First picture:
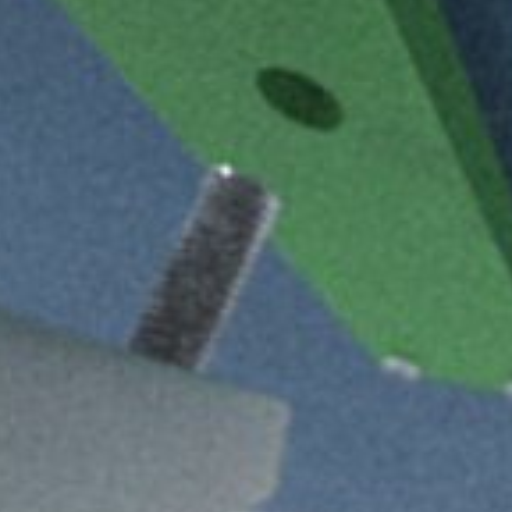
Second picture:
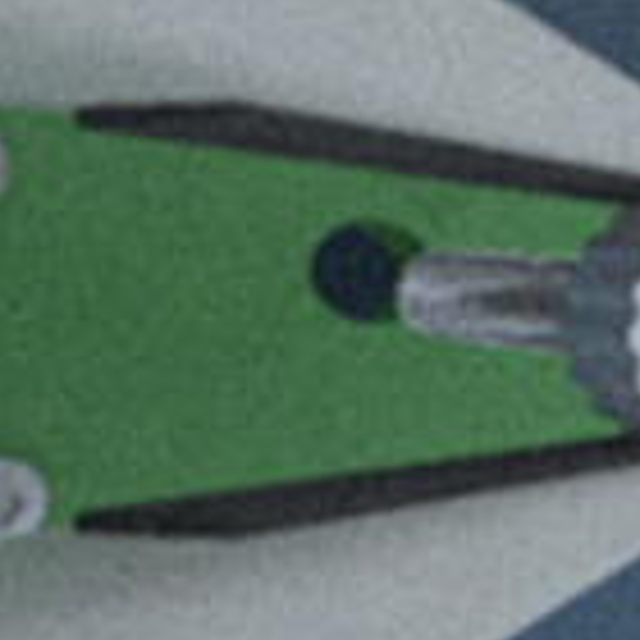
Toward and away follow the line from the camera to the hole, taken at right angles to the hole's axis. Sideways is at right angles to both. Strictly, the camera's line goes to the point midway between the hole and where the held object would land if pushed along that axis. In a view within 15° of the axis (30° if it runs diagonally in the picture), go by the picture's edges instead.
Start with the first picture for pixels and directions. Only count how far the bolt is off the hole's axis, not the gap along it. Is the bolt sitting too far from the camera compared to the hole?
Yes
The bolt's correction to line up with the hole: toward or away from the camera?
Toward
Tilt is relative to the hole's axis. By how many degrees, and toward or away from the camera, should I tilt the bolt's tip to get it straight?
6 degrees, away from the camera.
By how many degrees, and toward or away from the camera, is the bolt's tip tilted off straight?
6 degrees, toward the camera.
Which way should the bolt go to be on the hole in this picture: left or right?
right
